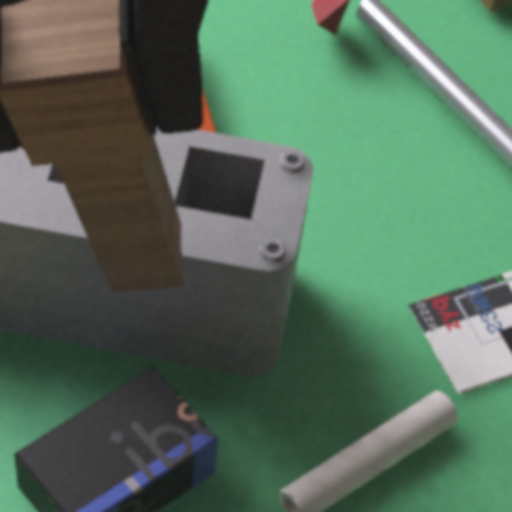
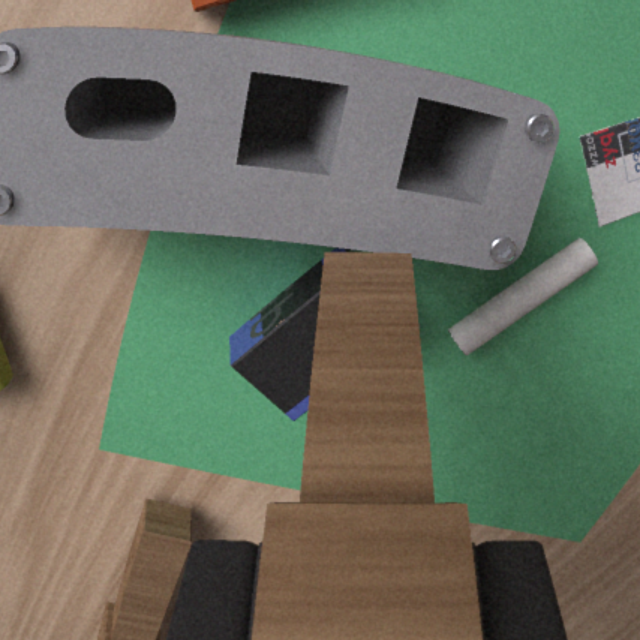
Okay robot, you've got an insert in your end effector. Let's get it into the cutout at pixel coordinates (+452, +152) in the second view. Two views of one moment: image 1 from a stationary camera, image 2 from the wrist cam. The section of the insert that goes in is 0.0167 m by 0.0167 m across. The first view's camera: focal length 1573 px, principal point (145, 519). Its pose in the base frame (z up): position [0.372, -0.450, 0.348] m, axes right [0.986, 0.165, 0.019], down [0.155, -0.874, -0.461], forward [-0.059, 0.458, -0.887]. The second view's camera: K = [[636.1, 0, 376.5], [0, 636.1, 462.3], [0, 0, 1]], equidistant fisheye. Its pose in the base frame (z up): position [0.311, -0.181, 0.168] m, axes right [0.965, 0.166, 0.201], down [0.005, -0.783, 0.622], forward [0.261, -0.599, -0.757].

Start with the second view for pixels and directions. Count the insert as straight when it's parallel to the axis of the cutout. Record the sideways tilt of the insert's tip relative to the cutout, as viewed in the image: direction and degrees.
Right, 11°
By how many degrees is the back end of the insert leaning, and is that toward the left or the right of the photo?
11°, toward the left.
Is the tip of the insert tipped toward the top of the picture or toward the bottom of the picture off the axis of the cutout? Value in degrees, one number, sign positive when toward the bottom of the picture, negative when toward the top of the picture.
-9
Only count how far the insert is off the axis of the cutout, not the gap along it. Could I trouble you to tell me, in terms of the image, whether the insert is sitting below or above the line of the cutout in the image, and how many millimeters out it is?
Below, 26.4 mm
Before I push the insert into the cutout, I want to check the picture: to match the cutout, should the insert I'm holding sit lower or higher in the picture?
higher
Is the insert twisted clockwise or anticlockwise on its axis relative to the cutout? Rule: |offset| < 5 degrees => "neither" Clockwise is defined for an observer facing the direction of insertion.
Anticlockwise
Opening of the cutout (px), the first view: (219, 182)
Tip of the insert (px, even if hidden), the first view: (146, 258)
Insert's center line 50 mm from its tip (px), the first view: (104, 145)
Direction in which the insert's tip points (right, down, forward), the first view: [0.17, 0.31, 0.94]
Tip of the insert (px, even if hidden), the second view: (367, 286)
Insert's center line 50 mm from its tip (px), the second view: (367, 477)
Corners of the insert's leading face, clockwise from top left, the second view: (327, 253), (408, 254), (405, 318), (330, 318)
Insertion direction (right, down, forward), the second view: [-0.20, -0.62, 0.76]
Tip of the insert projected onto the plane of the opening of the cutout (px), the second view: (363, 278)
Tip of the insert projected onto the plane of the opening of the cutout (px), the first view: (146, 269)
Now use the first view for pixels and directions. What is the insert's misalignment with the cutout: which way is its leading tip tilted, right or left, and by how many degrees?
Right, 10 degrees
